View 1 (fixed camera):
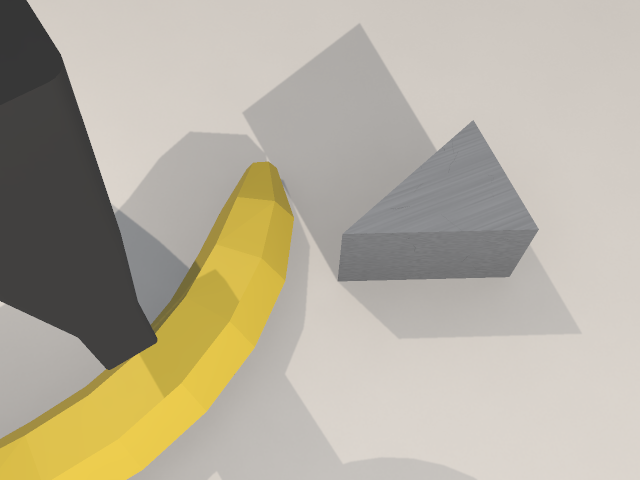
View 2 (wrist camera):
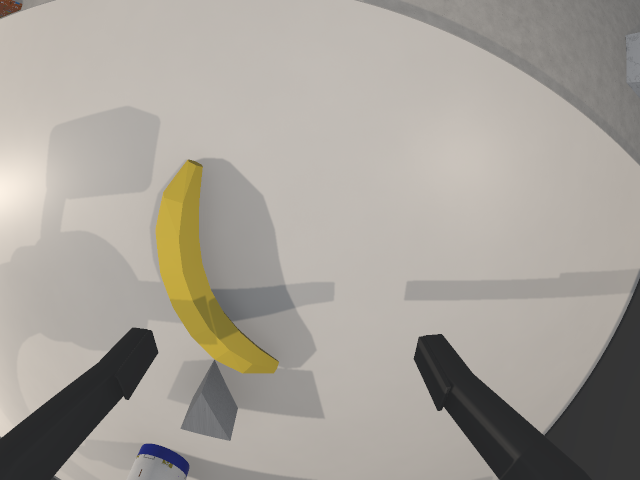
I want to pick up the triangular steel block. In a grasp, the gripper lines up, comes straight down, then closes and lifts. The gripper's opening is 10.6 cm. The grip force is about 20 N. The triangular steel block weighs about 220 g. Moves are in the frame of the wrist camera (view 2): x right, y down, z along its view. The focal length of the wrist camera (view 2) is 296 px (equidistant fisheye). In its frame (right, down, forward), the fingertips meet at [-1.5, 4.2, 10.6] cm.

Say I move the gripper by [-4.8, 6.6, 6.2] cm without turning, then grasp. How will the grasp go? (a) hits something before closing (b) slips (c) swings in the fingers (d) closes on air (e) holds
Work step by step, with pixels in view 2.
Open fingertips: [155, 393] and [305, 408]
Their height above the table: 2.0 cm
Way in: clear.
The fingers overlap it by 1.3 cm from their tips.
Width at the pads: 1.9 cm
Once gripped, the pads press on it about 20° from head-on.
Weight: about 220 g
Center of mass: [209, 405], 0.8 cm horizontally from the middle of where it's gripped
The pads can hold that.
Answer: e

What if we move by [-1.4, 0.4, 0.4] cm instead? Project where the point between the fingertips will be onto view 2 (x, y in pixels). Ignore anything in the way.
[247, 355]

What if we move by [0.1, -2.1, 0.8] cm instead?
[286, 293]

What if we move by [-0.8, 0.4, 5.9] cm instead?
[281, 320]

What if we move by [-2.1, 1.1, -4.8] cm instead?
[183, 444]

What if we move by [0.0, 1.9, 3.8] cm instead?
[291, 358]

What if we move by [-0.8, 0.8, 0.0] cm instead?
[261, 368]

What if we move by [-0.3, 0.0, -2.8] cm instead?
[258, 384]
